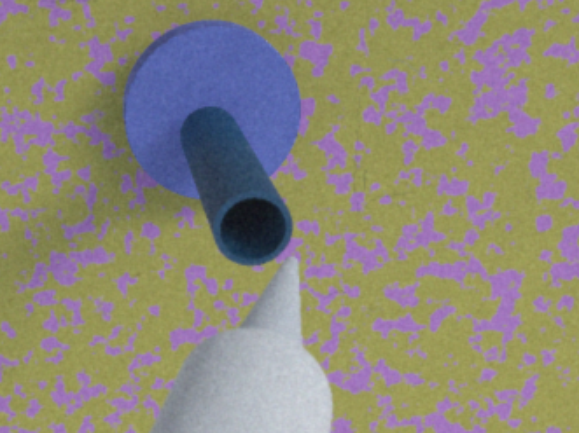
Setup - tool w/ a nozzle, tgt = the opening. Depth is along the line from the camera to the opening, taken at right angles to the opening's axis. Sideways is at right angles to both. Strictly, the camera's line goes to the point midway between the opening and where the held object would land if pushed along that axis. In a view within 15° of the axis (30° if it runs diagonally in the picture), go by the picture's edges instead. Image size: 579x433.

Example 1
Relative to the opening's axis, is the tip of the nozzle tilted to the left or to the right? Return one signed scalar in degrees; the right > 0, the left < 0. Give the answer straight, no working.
12

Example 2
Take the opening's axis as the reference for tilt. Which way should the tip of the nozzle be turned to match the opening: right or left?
Left

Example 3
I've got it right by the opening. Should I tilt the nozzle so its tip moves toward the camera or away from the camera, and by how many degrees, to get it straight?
Tip toward the camera, 11°

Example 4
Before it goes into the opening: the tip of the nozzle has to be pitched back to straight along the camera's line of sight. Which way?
Toward the lens
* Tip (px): [290, 263]
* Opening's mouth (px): [252, 228]
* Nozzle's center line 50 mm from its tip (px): [257, 383]
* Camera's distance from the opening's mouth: 18.6 cm
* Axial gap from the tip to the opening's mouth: 18 mm
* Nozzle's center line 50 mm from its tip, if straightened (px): [371, 416]
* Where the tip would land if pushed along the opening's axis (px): [271, 226]
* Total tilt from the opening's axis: 16°
